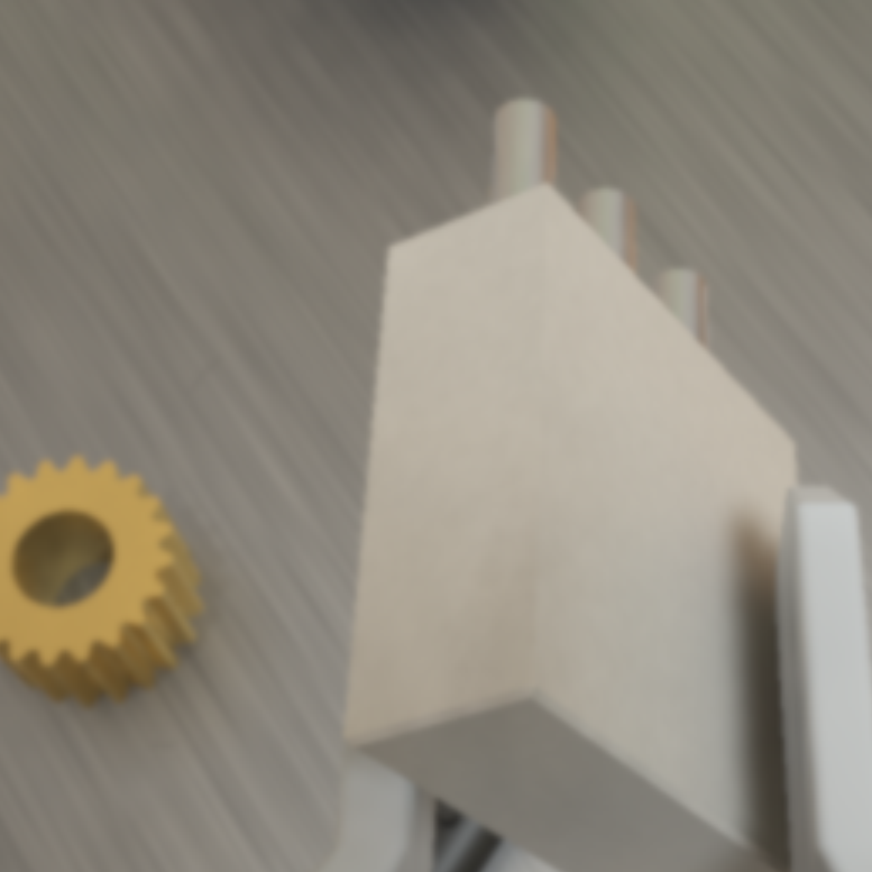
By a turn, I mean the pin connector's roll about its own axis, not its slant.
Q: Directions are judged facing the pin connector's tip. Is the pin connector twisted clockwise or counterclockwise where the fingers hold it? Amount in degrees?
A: Clockwise, 31°
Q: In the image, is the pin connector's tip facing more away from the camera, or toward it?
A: Away
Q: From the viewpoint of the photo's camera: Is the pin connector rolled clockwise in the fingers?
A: No
